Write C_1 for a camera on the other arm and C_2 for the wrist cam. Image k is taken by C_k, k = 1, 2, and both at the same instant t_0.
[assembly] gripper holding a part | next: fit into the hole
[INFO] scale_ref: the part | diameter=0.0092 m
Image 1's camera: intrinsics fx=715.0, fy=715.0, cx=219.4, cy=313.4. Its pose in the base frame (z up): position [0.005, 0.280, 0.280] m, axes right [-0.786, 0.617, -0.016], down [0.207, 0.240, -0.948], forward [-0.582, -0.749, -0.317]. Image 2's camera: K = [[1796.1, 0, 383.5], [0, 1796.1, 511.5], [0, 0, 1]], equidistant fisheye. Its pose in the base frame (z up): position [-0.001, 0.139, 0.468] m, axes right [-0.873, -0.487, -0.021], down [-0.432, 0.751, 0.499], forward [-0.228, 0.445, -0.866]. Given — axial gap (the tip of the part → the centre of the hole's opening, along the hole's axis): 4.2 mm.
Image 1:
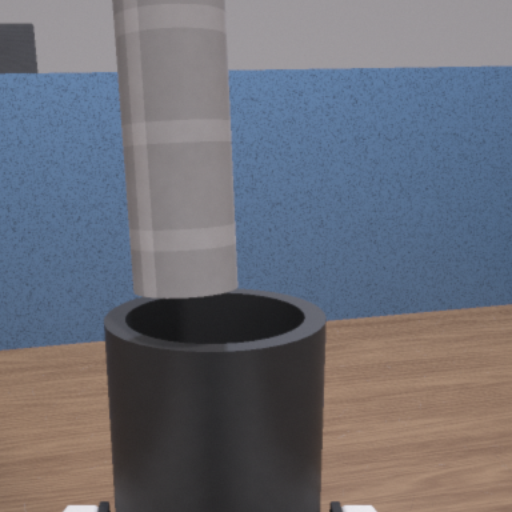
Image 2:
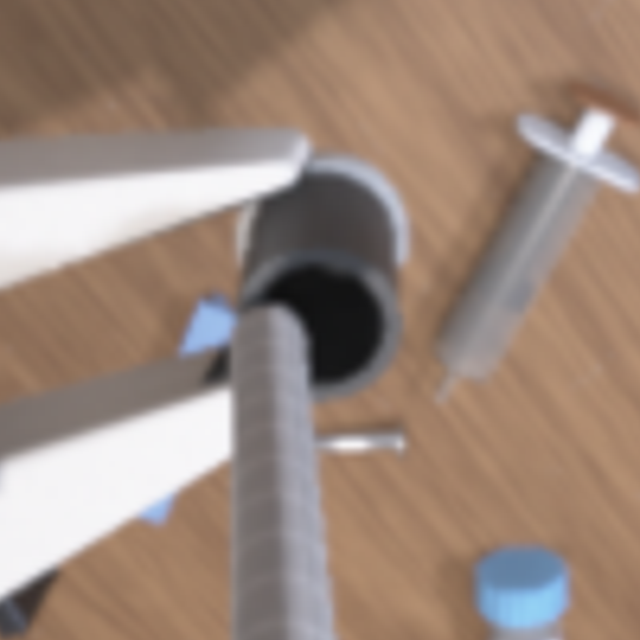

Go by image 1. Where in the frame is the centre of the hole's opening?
(215, 315)
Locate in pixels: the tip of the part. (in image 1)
(185, 288)
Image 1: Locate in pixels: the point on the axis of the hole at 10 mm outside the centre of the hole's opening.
(213, 213)
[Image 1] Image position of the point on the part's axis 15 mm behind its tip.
(175, 113)
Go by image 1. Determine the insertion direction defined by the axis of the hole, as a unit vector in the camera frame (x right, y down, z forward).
[0.01, 0.96, 0.28]
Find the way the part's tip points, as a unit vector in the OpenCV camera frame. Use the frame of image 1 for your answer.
[0.05, 0.98, 0.20]
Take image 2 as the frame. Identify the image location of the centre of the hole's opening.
(317, 326)
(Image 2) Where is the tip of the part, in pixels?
(266, 340)
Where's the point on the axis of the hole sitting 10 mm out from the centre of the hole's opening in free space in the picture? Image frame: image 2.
(316, 358)
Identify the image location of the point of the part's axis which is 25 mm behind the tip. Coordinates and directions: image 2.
(270, 415)
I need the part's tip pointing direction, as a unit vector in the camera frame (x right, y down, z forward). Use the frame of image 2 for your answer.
[-0.08, -0.43, 0.90]
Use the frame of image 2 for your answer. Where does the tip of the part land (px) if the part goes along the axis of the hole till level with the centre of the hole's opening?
(267, 326)
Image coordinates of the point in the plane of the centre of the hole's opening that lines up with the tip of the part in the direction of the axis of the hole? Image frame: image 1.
(187, 334)
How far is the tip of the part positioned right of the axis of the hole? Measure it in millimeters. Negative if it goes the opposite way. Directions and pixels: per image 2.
-6
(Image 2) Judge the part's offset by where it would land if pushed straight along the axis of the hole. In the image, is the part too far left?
Yes
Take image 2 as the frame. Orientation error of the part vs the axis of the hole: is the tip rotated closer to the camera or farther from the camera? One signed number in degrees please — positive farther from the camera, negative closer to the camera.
4.1
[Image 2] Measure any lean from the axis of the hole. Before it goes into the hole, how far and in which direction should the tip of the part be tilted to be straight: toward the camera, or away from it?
4.1° toward the camera
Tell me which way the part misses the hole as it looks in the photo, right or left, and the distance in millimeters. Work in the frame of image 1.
Left, 3 millimeters
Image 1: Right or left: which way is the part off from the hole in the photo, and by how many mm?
Left, 3 mm
